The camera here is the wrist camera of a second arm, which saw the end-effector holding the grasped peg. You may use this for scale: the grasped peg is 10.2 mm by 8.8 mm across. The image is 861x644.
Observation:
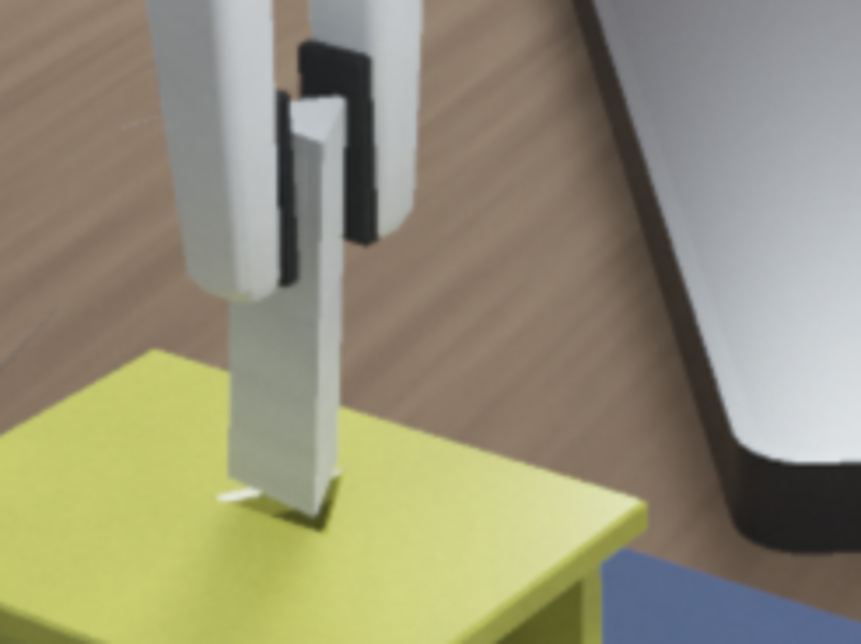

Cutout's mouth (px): [295, 499]
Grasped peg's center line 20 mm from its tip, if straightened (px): [281, 277]
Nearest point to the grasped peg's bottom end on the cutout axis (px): [294, 485]
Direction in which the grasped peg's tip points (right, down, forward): [-0.03, 0.87, 0.50]

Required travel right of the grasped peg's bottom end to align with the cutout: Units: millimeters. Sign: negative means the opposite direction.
0.1
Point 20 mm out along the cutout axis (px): [283, 292]

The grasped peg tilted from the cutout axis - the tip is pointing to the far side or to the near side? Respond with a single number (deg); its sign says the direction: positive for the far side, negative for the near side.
1
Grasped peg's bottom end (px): [293, 485]

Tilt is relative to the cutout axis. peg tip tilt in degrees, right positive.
-4

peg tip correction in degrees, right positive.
4
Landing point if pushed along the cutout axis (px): [294, 498]
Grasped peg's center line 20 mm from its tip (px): [297, 279]
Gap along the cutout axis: 1.3 mm
